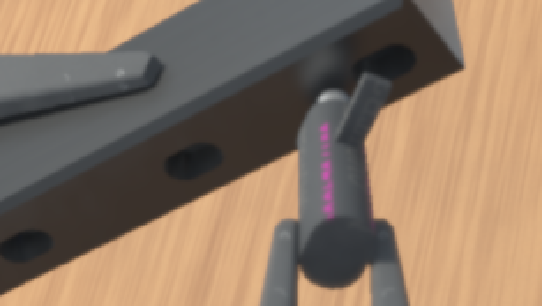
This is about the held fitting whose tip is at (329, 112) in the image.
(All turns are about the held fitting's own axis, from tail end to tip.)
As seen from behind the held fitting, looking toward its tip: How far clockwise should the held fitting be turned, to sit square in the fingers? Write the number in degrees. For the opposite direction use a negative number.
-22.8

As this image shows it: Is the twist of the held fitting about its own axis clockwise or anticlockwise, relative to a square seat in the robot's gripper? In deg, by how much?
clockwise, 22.8°

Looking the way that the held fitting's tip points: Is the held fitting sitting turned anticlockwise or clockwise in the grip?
clockwise
